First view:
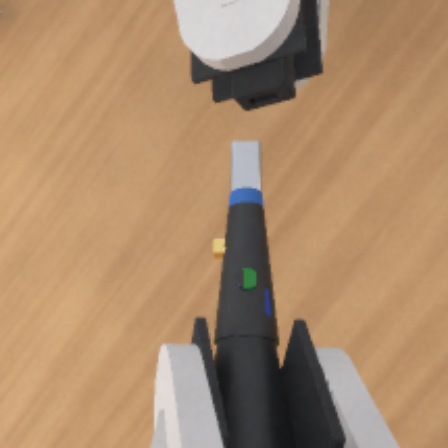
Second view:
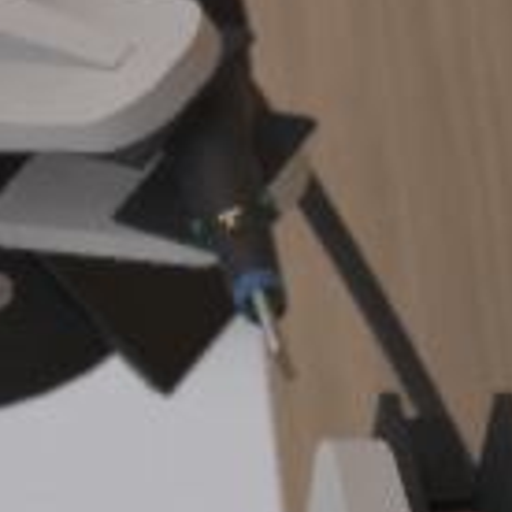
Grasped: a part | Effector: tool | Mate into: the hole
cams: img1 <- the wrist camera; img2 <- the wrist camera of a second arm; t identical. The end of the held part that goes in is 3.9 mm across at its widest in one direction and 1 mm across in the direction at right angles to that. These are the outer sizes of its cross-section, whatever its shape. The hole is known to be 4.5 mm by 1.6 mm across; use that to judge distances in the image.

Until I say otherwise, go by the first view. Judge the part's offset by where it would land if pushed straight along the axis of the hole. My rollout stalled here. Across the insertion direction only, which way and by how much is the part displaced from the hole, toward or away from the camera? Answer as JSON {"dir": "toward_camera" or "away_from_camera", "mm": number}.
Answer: {"dir": "toward_camera", "mm": 6}
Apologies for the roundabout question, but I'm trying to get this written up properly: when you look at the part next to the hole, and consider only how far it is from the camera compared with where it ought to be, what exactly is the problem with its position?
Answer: It's too close to the camera
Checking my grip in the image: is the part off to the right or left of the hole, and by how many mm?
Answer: Left, 3 mm
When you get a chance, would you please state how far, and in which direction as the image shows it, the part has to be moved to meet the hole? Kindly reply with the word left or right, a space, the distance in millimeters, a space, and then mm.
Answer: right 3 mm
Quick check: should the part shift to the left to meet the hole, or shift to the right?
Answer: It should shift to the right.
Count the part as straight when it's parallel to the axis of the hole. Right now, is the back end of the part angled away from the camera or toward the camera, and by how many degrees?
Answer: Toward the camera, 2 degrees
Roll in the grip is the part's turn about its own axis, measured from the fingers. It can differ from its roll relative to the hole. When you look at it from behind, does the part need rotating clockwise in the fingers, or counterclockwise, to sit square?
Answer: clockwise
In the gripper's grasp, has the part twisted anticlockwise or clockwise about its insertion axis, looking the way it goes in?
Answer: Anticlockwise
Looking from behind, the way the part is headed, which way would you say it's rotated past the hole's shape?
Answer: Clockwise.
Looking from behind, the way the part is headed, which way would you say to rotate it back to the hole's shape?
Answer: Counterclockwise.
